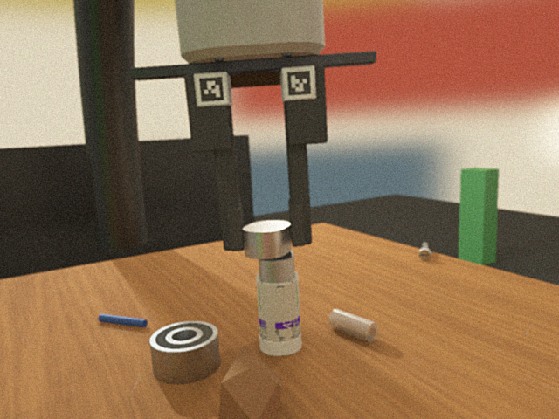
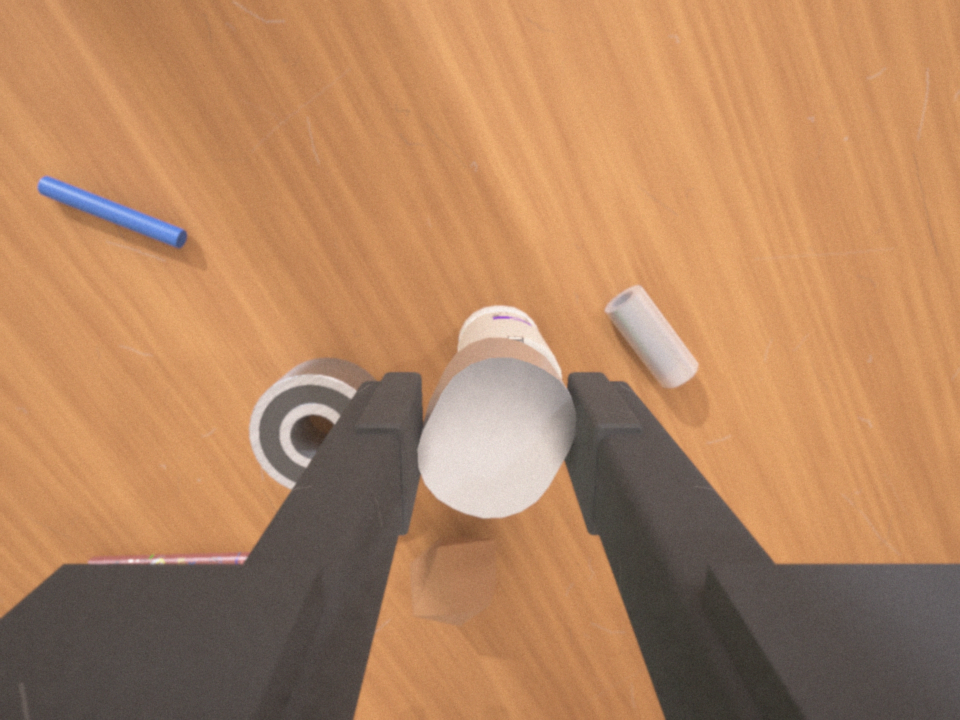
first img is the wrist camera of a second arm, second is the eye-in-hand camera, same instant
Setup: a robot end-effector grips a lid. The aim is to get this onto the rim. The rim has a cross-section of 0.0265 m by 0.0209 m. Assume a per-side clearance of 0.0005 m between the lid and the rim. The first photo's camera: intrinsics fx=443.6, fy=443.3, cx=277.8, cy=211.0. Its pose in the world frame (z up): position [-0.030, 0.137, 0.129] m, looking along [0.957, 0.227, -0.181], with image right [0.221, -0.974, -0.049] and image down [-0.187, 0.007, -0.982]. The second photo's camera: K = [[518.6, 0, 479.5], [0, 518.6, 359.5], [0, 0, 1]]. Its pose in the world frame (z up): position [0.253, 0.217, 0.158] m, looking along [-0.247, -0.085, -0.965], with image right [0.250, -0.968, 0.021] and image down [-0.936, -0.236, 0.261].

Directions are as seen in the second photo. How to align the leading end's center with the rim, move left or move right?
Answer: right
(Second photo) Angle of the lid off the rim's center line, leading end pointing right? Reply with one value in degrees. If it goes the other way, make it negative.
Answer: 0
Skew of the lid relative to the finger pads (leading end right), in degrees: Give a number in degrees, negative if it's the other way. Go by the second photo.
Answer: -1
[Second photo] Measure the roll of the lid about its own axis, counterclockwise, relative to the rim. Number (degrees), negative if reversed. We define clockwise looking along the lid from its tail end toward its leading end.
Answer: -26
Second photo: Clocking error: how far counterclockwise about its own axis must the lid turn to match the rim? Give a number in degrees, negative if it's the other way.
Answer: 26
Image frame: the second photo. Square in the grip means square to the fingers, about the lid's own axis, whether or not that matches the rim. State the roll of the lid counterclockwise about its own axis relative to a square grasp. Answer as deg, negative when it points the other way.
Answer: -26
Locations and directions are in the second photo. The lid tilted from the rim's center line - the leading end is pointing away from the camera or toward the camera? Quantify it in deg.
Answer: 0 degrees
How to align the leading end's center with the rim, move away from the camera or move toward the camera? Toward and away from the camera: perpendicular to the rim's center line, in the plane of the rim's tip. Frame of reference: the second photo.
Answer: away
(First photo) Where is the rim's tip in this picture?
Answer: (276, 254)
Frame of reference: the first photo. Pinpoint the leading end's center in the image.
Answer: (268, 252)
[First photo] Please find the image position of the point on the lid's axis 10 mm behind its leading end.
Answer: (267, 235)
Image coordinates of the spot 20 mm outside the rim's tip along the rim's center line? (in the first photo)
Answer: (274, 221)
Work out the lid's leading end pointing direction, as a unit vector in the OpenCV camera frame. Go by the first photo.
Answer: [0.05, 0.98, 0.18]
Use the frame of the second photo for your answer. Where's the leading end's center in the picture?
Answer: (492, 409)
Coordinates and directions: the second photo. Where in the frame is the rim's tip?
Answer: (513, 421)
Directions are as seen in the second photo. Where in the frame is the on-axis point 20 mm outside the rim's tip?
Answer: (523, 465)
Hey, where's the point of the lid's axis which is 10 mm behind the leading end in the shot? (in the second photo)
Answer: (495, 428)
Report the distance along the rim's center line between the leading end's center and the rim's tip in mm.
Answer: 1.0 mm
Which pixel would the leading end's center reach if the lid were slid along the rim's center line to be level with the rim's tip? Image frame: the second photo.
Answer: (492, 407)
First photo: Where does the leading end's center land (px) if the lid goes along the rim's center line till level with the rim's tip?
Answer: (268, 253)
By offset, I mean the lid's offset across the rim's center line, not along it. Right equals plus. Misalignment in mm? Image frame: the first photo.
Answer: -4.5 mm
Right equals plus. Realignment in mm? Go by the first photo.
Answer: 4.5 mm
